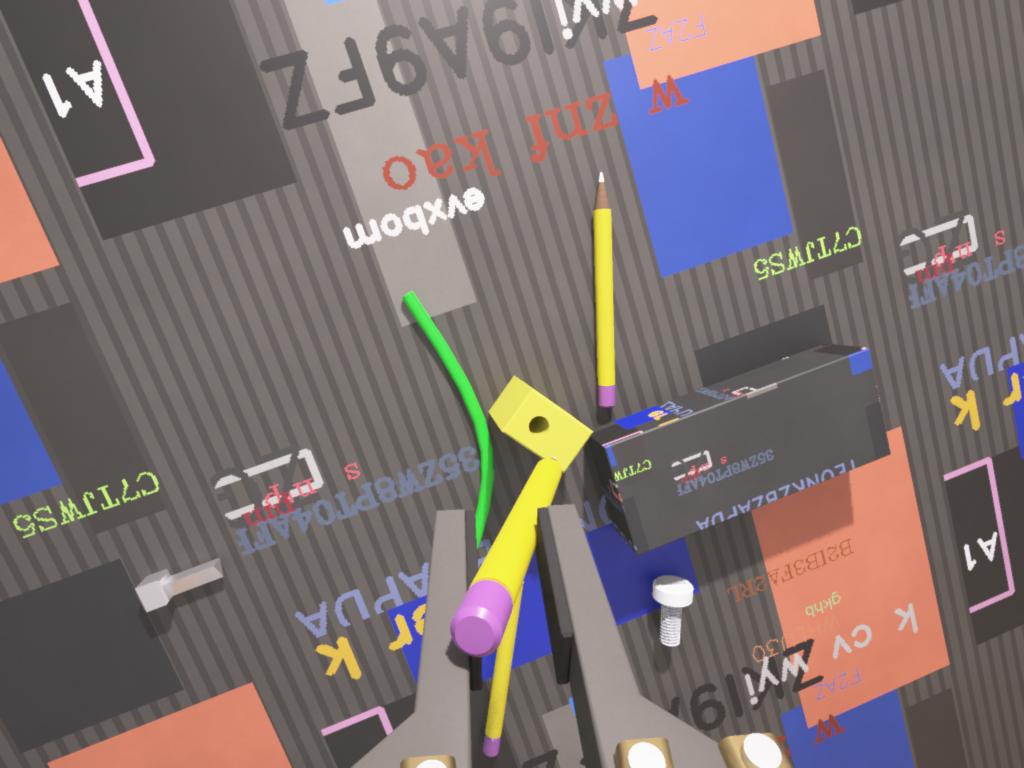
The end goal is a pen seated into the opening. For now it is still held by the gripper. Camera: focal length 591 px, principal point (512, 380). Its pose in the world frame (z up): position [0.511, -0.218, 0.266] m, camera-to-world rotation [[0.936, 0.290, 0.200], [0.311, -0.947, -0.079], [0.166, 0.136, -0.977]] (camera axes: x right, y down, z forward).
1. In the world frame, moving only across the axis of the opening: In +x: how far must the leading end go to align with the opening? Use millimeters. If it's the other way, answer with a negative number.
4

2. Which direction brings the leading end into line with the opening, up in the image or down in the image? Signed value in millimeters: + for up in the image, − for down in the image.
1

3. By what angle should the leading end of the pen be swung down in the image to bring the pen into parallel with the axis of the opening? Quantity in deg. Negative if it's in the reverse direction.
-1

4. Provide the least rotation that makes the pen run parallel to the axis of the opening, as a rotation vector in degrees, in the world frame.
[-5, 19, 0]

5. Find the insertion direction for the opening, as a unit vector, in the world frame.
[0.00, 0.00, -1.00]

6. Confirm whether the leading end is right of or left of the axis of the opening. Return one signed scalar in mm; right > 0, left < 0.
-5

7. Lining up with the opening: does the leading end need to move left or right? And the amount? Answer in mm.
5 mm right

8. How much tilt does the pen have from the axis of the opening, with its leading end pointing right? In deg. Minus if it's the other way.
20

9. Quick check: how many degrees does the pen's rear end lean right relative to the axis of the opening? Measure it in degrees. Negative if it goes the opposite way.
-20
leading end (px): (554, 458)
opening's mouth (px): (539, 426)
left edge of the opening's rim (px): (528, 426)
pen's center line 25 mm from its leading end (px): (544, 480)
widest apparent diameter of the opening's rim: 21 px
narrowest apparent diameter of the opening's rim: 20 px
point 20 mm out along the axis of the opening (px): (550, 437)
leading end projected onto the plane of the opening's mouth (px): (527, 428)
